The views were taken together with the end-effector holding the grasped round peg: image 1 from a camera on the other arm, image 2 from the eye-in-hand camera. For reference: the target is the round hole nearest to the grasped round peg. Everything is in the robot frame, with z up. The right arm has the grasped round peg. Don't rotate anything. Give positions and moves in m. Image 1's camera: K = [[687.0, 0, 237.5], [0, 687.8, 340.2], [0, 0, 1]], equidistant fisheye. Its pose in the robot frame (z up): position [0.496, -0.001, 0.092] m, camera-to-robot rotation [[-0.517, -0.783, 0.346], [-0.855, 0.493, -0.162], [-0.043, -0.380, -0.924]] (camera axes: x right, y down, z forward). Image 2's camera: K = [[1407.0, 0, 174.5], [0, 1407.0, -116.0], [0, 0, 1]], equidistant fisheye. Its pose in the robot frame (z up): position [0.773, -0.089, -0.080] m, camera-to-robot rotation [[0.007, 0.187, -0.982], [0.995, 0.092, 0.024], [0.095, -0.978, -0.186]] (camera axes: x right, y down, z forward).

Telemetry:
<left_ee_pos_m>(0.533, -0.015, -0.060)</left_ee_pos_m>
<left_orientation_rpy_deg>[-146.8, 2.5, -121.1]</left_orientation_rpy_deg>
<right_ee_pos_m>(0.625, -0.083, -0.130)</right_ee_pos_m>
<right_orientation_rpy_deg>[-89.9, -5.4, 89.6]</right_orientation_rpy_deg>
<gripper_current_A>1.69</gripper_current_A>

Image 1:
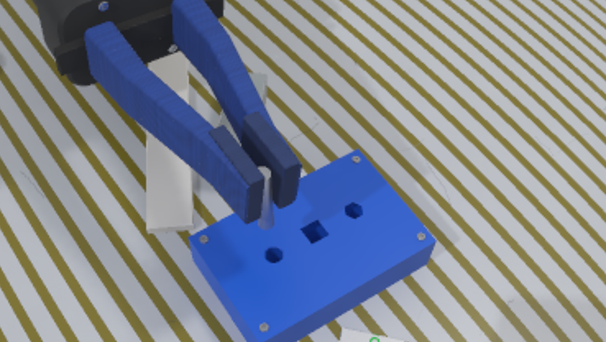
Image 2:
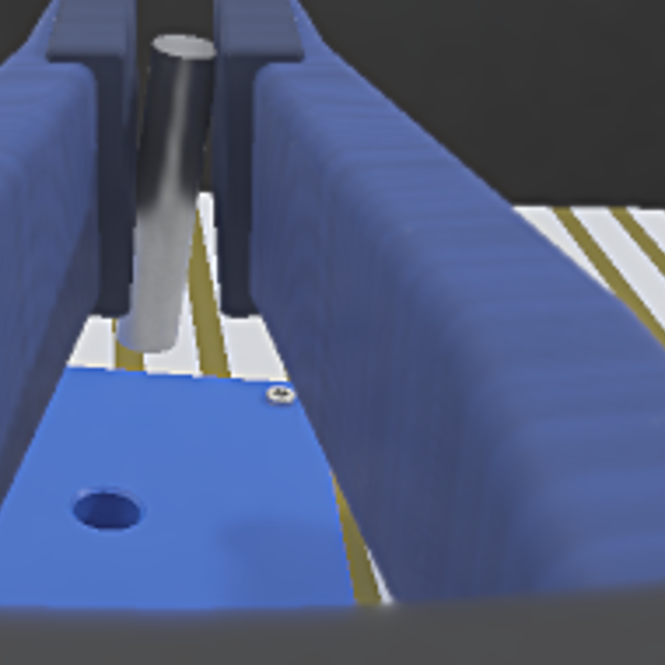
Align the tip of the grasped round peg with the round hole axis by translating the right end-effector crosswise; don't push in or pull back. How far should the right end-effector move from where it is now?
(-0.002, -0.003, 0.000)
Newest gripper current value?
1.69 A
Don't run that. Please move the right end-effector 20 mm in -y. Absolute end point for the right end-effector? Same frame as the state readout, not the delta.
(0.625, -0.103, -0.130)
